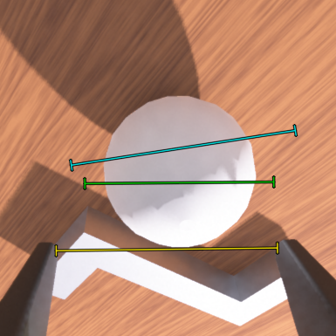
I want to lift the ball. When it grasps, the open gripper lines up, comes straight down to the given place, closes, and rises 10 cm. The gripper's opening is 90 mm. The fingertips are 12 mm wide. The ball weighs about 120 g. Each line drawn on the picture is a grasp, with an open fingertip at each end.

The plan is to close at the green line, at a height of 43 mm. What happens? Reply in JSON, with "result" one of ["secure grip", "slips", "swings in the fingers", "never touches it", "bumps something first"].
{"result": "secure grip"}
